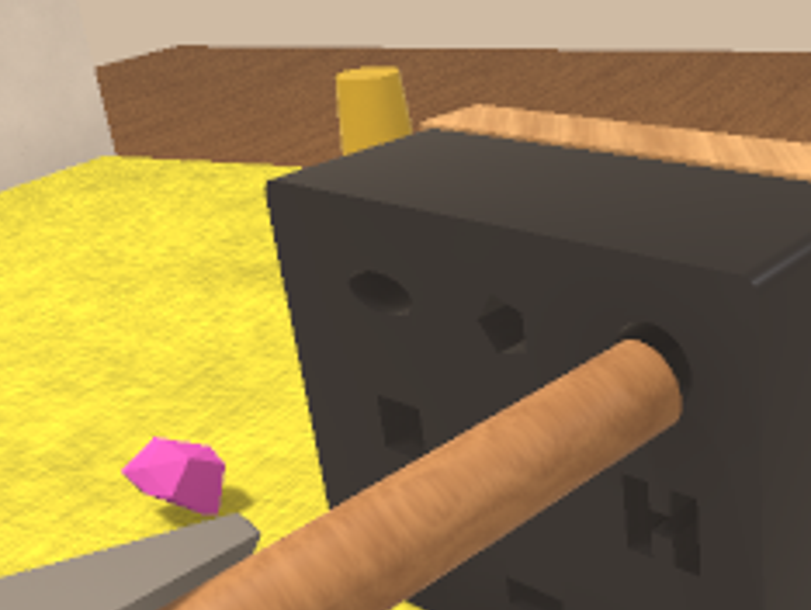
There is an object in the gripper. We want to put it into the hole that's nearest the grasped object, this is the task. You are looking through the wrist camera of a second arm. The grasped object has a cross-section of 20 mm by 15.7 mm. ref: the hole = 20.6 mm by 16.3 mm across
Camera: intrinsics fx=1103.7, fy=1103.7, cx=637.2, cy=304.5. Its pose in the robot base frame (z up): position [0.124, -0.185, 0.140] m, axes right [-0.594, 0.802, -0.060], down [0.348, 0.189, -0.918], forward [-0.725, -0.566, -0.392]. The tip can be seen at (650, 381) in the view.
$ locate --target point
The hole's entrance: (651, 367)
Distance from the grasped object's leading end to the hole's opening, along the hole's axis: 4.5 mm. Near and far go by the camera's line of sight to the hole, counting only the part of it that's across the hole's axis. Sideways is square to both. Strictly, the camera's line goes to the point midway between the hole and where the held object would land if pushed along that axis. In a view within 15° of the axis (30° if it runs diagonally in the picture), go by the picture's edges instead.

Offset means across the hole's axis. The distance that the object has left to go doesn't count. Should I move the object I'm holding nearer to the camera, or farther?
I should move it farther.
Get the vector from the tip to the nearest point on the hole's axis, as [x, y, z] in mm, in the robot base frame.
[0.0, -2.9, 0.6]
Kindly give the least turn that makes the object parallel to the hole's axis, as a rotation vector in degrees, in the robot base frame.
[0, -6, 10]
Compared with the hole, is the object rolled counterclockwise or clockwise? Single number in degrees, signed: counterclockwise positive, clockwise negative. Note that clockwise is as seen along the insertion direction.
-32
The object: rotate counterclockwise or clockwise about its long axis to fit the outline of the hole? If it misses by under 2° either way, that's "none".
Counterclockwise
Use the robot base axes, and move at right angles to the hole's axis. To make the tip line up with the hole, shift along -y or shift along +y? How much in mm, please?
2.9 mm -y
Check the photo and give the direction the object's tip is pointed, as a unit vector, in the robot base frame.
[-0.98, 0.18, 0.10]
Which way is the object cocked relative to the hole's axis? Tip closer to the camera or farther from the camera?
Closer
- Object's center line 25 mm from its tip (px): (558, 437)
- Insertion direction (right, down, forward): [0.59, -0.35, 0.73]
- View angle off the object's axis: 57°
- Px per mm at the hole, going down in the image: 4.7
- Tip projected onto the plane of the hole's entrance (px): (662, 372)
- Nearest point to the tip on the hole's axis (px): (638, 375)
